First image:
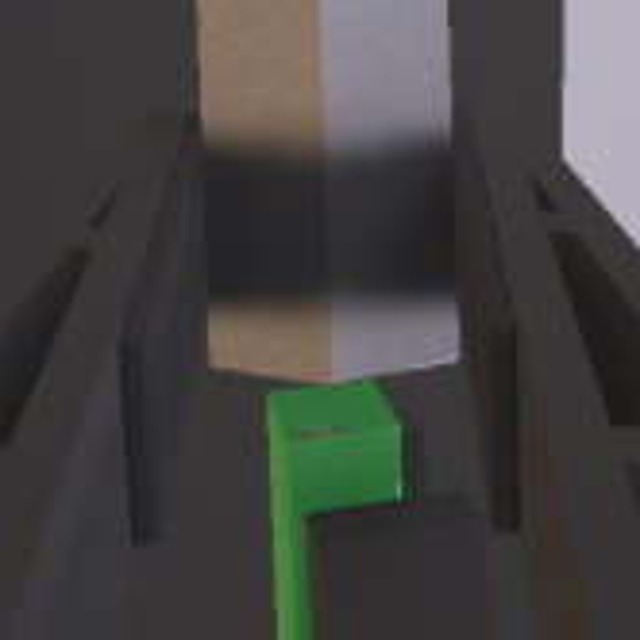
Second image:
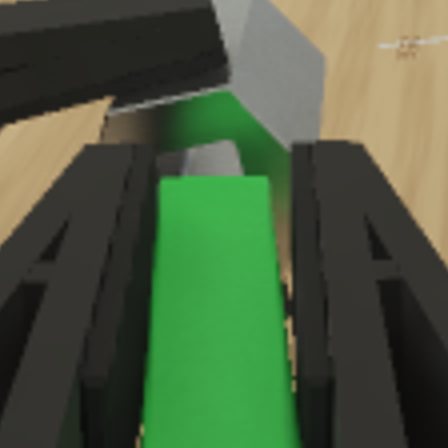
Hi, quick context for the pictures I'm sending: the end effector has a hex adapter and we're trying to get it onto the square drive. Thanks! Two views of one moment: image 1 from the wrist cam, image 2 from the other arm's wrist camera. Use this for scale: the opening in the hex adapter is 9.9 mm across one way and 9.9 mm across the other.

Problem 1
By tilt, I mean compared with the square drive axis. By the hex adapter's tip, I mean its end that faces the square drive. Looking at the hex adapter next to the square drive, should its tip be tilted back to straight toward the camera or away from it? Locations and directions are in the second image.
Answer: Its tip should be tilted back toward the camera.
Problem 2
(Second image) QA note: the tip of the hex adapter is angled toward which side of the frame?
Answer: Left
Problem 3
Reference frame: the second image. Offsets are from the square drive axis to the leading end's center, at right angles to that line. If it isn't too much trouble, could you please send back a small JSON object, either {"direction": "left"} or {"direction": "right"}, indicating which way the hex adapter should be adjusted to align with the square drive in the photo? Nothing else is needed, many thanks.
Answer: {"direction": "right"}
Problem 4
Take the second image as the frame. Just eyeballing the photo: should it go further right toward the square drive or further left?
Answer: It should go further right.
